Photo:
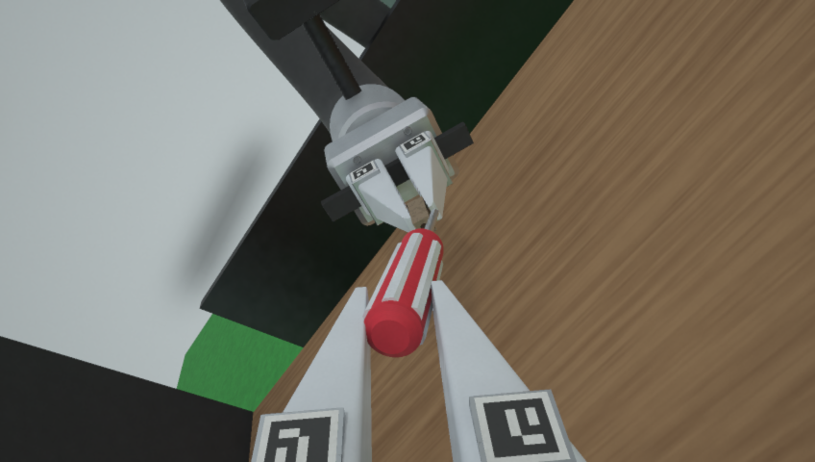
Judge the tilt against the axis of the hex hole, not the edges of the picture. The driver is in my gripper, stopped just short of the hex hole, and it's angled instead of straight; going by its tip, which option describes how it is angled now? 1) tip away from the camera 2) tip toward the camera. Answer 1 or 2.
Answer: 1

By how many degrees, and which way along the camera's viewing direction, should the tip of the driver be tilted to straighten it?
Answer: 12° toward the camera

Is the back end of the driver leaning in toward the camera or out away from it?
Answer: toward

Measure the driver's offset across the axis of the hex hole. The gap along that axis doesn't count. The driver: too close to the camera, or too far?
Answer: Too close

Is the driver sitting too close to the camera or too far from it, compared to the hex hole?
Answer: Too close

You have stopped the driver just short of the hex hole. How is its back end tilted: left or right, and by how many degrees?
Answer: Left, 13°

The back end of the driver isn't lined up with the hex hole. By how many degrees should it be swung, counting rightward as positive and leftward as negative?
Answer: +13°

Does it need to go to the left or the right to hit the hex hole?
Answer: left

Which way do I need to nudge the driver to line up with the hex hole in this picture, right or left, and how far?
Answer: Left, 6.7 mm
